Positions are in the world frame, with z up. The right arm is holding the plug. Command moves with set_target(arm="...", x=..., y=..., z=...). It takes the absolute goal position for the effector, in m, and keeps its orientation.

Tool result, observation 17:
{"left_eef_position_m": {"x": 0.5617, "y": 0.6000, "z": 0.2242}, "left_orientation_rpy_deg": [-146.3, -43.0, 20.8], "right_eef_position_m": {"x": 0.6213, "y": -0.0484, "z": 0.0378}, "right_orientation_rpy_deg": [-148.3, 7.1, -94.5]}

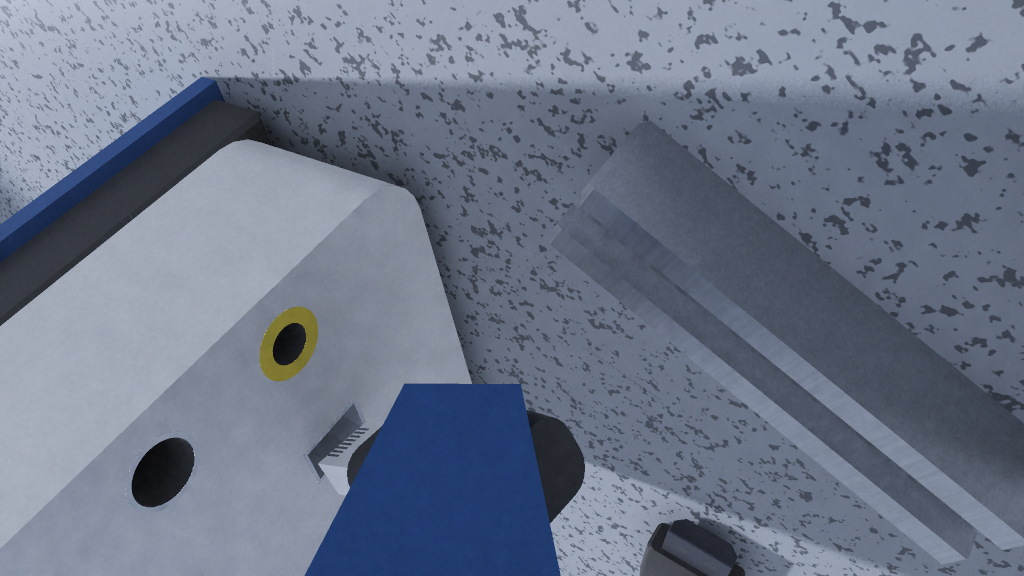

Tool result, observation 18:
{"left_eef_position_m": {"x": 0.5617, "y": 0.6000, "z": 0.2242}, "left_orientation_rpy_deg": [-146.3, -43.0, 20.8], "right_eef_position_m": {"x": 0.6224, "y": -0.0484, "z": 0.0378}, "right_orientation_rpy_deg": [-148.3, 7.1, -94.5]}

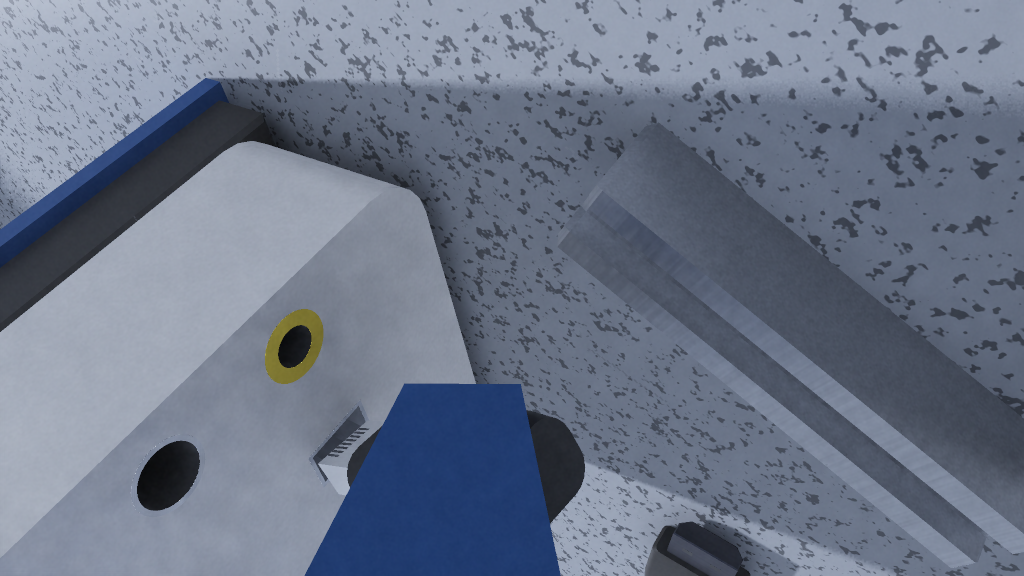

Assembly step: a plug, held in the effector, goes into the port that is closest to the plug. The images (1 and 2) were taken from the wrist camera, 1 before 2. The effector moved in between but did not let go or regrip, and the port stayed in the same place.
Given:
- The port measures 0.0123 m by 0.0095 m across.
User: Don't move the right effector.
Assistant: set_target(arm="right", x=0.6224, y=-0.0484, z=0.0378)
